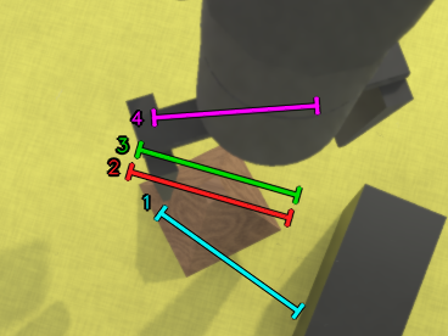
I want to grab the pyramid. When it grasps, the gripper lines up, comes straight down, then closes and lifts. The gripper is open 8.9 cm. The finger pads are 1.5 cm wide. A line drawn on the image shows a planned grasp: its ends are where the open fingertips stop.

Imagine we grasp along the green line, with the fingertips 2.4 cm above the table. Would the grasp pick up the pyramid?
No
